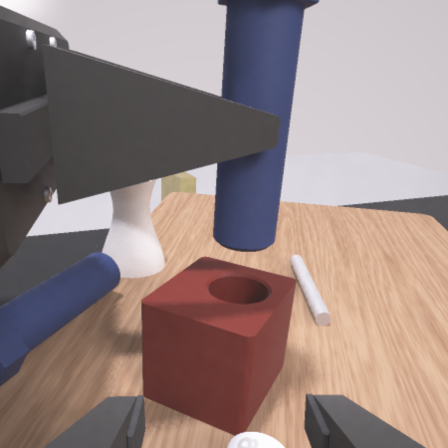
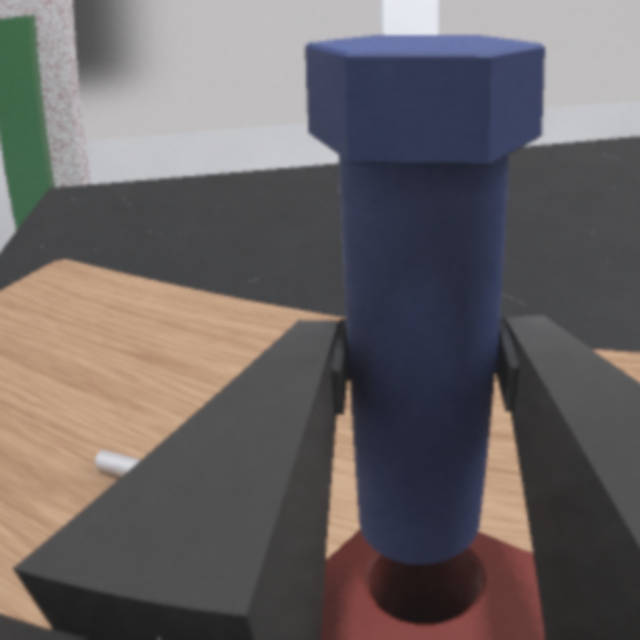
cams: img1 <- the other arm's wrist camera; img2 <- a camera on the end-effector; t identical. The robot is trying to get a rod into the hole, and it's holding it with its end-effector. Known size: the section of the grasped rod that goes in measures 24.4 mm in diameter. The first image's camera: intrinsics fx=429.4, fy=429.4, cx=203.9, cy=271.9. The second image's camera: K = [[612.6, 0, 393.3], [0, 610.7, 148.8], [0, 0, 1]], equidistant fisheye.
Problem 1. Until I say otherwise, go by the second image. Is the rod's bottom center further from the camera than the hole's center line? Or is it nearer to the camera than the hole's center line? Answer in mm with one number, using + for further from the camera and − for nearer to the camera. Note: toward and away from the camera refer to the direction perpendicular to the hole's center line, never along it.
0.5
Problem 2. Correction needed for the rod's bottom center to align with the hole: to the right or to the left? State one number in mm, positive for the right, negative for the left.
1.5
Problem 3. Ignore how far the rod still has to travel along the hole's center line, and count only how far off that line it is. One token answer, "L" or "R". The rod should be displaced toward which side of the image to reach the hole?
R
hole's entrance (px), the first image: (238, 287)
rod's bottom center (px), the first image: (243, 242)
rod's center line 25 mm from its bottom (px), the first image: (249, 178)
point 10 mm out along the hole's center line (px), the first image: (240, 265)
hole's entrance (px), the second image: (424, 577)
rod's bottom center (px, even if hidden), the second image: (419, 524)
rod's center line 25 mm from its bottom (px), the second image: (421, 437)
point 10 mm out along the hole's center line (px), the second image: (425, 552)
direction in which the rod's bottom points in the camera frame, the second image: [0.01, 0.97, 0.26]
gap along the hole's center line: 19.4 mm
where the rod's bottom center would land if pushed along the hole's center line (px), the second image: (418, 576)
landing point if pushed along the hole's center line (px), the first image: (239, 285)
